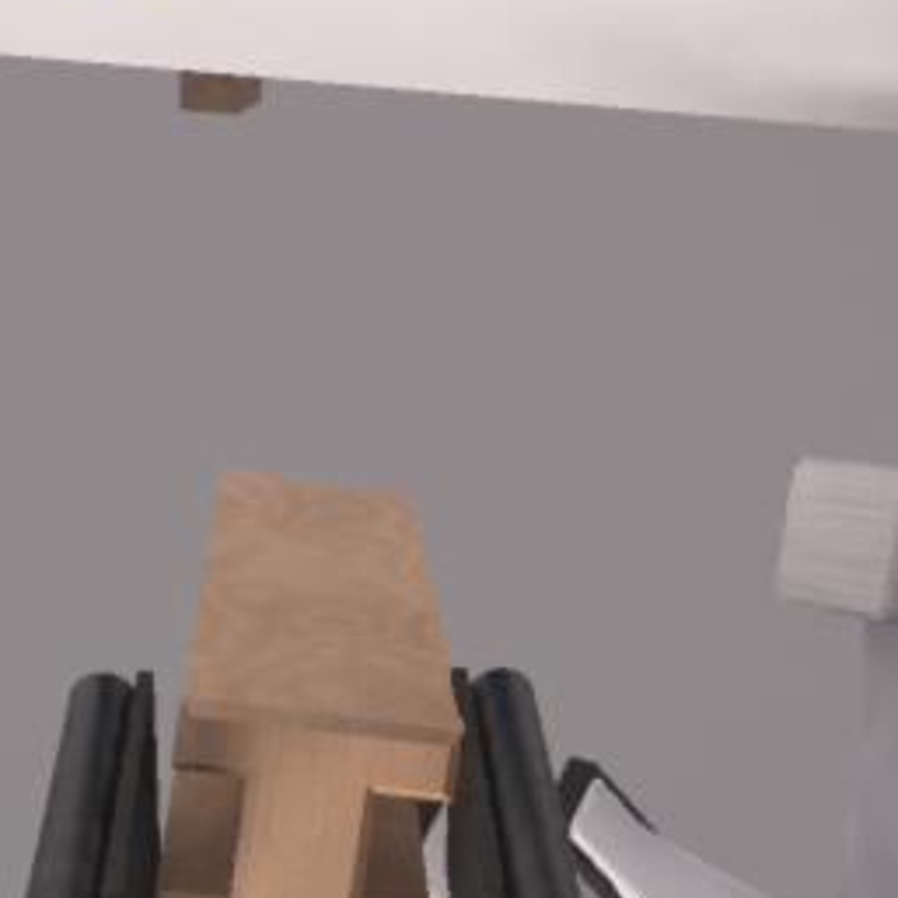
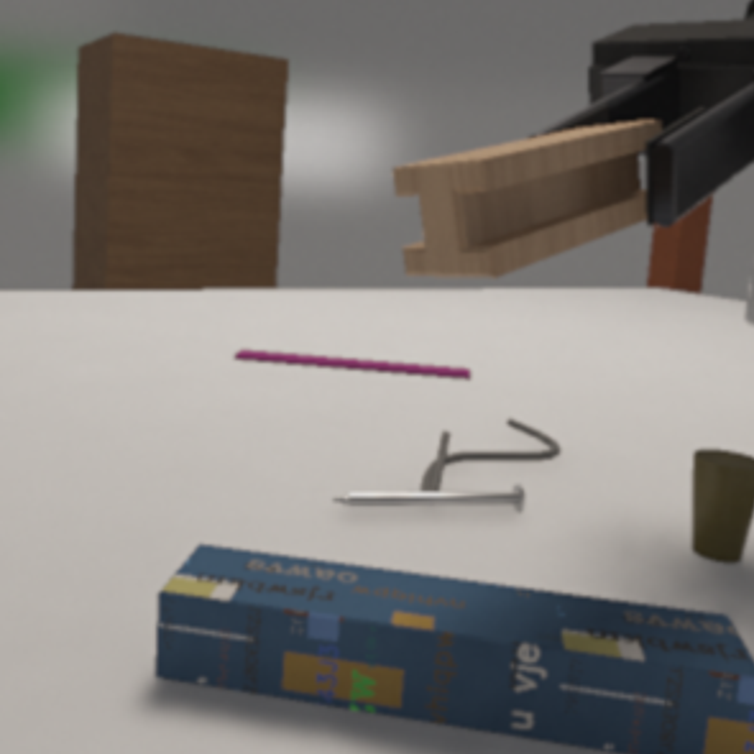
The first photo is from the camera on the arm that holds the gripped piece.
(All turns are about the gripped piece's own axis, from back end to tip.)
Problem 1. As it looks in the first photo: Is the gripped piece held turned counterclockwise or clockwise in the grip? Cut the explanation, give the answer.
Clockwise

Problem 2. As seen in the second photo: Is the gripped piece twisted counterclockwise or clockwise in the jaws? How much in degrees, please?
Counterclockwise, 8.1 deg

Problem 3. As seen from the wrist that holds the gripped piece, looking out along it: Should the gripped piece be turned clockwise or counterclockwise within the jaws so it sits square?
Counterclockwise
